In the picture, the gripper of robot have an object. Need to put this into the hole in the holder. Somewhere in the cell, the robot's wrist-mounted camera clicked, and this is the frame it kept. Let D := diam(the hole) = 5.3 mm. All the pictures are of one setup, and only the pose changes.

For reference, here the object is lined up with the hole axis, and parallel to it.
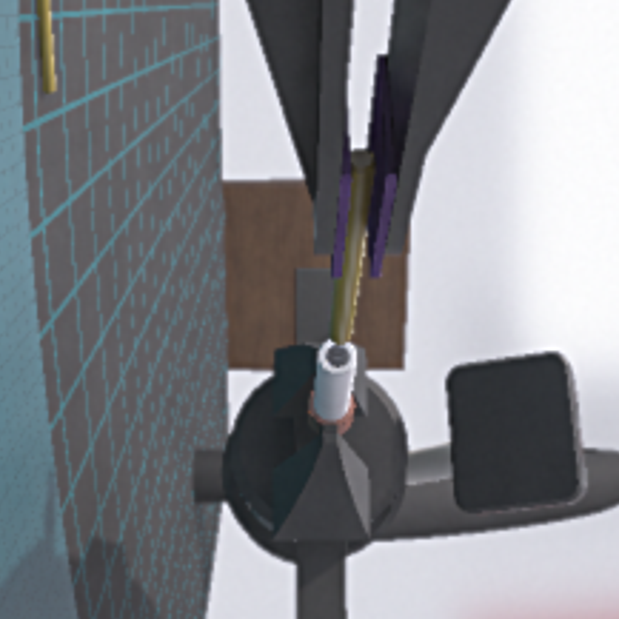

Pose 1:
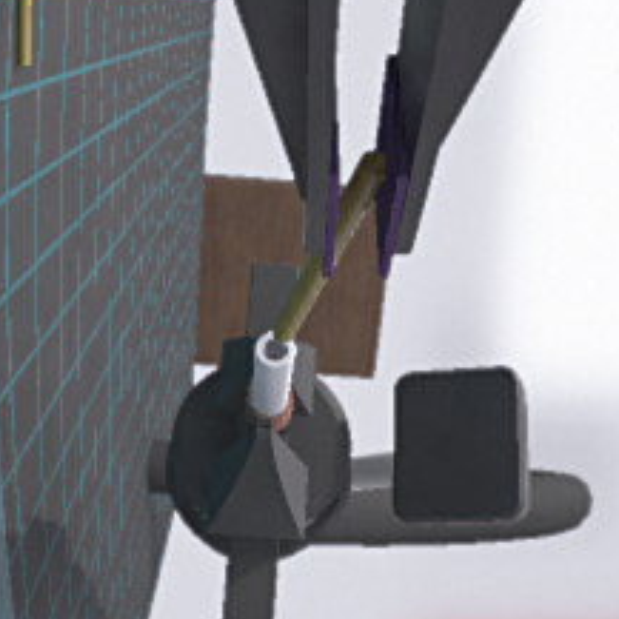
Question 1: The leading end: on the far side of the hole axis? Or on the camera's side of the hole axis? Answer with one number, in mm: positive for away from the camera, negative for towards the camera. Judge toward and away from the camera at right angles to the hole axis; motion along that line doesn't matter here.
-0.1
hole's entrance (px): (274, 349)
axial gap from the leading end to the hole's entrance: 8.8 mm

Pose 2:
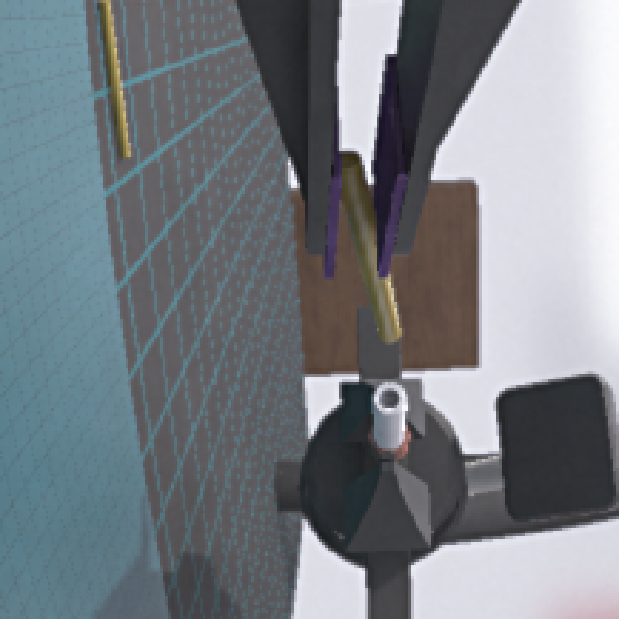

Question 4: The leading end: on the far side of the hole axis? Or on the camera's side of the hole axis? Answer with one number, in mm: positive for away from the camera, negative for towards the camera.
-2.3
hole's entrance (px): (389, 398)
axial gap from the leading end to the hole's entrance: 44.9 mm

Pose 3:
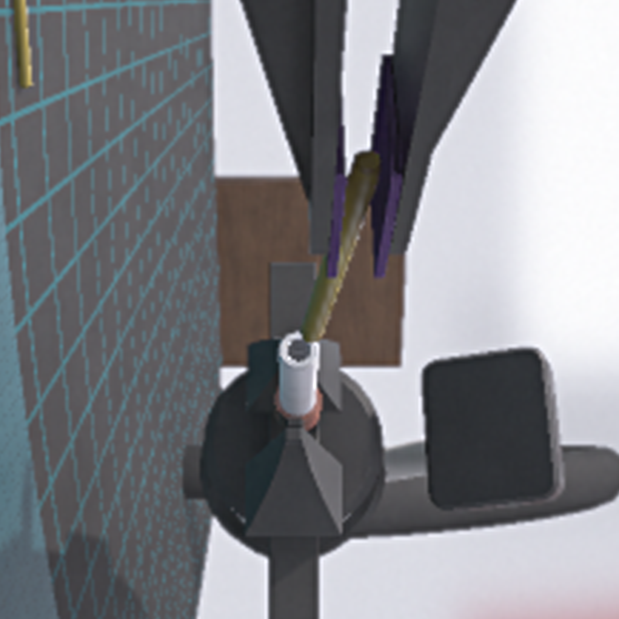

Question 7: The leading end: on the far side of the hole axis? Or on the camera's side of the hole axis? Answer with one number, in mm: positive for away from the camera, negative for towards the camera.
0.0
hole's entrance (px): (298, 350)
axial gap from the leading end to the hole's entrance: 8.7 mm

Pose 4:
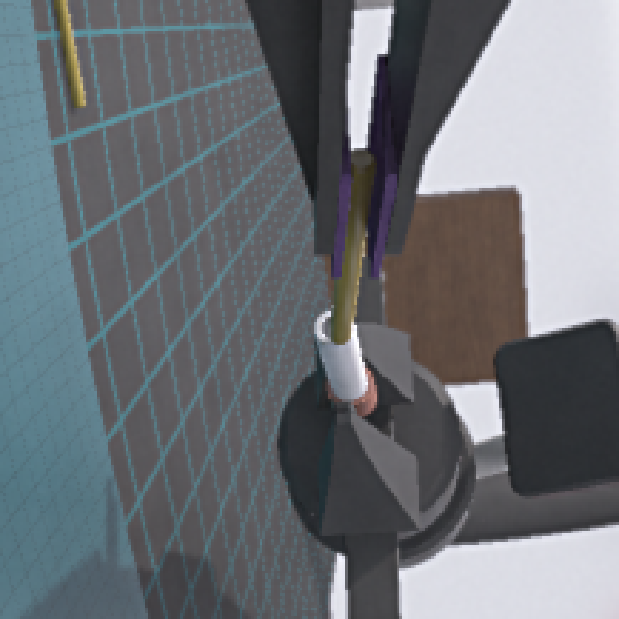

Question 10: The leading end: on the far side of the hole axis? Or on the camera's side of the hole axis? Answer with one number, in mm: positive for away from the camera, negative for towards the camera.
-2.8
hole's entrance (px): (333, 327)
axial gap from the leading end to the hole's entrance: 0.6 mm

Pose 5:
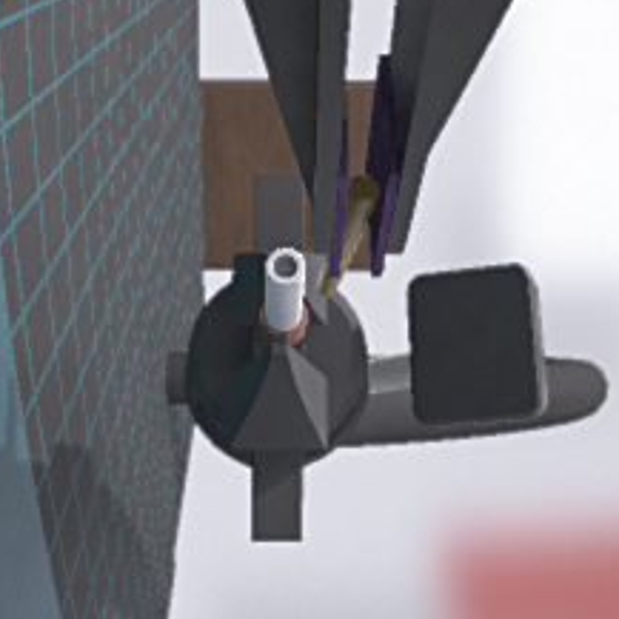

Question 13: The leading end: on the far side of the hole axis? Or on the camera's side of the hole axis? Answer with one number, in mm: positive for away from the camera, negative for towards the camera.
-3.8
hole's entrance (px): (285, 266)
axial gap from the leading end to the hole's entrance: 0.4 mm

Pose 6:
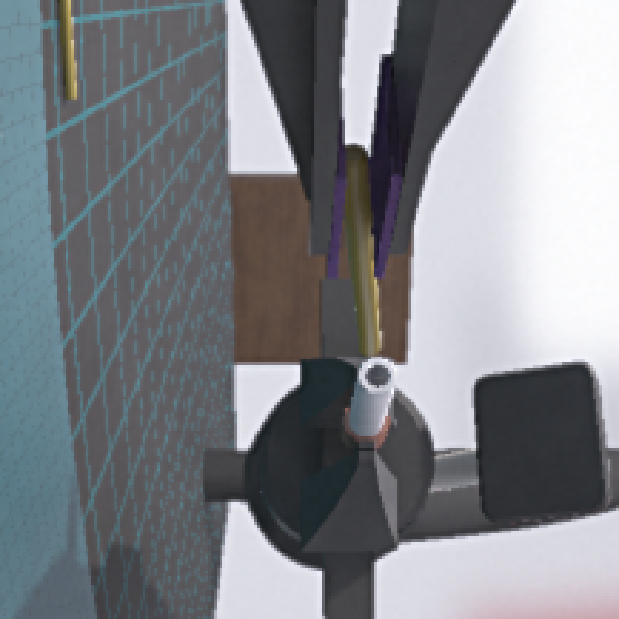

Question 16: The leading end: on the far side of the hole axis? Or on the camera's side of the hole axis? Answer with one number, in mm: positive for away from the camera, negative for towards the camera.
1.1
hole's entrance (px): (377, 375)
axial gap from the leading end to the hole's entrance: 11.5 mm

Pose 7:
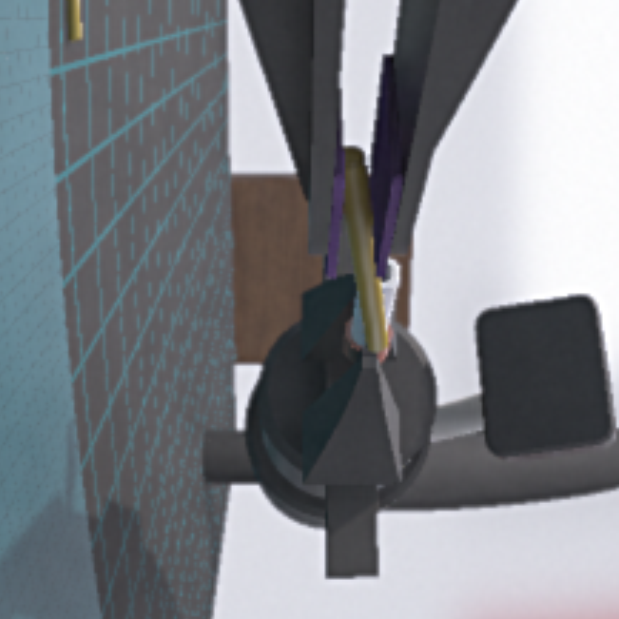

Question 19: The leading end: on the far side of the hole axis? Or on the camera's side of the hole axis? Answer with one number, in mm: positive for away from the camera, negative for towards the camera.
-17.1
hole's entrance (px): (380, 271)
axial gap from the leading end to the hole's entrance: 0.4 mm
